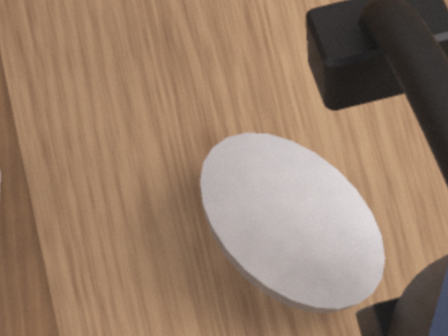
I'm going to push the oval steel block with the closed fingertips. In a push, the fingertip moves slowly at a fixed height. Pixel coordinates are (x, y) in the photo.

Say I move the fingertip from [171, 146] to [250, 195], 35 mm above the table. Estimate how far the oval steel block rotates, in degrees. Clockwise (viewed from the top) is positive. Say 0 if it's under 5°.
0

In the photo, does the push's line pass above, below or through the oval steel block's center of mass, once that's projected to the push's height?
Through it

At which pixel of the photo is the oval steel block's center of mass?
[289, 226]
